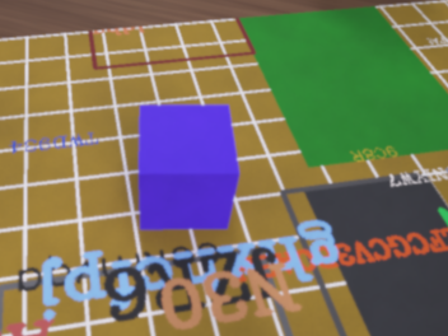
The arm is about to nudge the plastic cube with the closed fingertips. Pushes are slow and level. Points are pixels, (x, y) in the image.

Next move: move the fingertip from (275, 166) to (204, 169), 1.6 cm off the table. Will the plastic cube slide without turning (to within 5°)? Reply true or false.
true

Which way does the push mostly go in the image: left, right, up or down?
left
